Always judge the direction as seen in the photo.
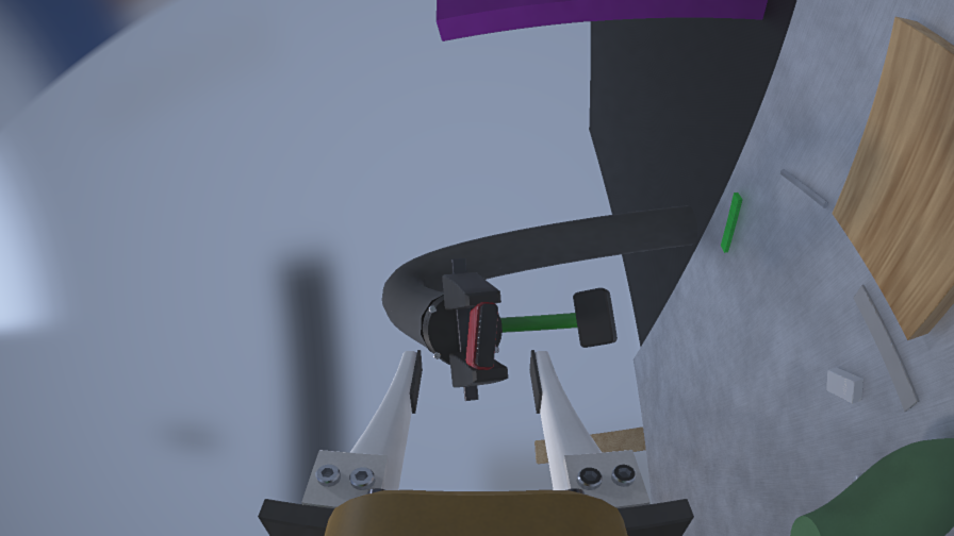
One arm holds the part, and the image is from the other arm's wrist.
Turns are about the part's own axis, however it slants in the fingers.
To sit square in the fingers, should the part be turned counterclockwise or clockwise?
counterclockwise
